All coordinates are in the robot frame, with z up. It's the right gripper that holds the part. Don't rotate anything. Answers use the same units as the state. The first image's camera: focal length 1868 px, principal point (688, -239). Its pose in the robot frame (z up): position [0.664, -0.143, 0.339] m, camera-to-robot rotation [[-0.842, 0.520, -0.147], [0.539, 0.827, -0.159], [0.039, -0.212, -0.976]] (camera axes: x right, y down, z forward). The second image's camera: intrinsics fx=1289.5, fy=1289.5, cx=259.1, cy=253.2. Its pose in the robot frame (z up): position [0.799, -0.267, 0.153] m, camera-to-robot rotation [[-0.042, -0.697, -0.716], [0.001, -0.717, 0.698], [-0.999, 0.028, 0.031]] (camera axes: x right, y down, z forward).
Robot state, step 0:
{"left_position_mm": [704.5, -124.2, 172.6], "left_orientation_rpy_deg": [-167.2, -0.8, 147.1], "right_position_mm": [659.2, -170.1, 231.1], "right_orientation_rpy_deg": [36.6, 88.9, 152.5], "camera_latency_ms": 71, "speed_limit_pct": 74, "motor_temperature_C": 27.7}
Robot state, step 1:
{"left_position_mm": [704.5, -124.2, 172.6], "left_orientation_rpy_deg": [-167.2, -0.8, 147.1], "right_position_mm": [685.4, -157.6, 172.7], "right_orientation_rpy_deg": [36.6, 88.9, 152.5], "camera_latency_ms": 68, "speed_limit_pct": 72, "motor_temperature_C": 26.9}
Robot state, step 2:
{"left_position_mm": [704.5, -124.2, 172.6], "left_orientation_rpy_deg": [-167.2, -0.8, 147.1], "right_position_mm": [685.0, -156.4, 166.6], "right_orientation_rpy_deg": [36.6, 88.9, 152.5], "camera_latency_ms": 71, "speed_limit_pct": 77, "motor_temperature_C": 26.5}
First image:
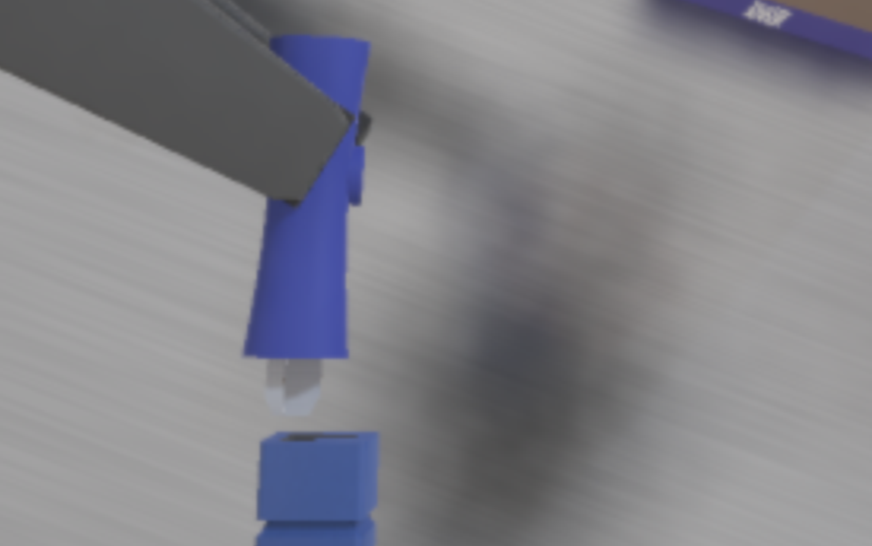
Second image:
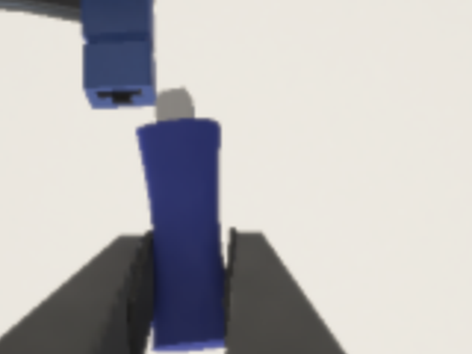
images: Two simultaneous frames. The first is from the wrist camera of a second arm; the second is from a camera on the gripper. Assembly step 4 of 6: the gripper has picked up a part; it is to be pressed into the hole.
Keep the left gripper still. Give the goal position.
[704.5, -124.2, 172.6]
